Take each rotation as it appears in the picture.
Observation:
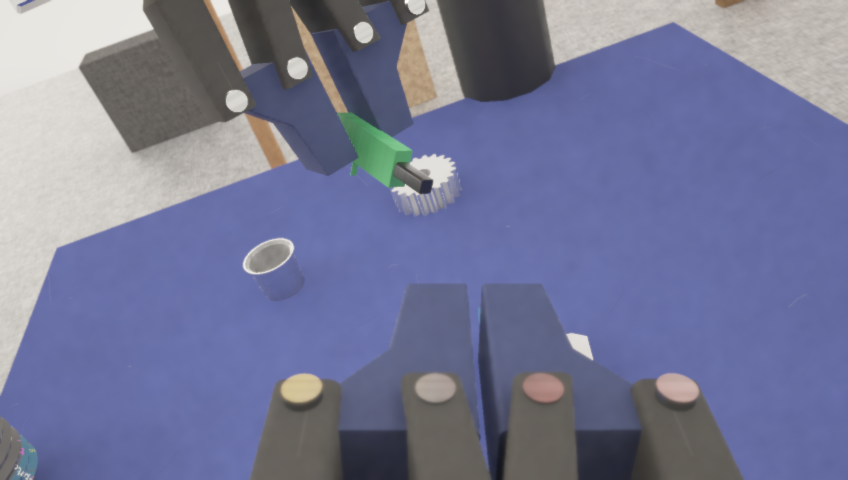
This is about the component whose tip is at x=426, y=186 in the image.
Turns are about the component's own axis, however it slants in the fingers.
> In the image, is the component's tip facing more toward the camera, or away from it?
toward
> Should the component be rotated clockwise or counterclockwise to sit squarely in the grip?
counterclockwise
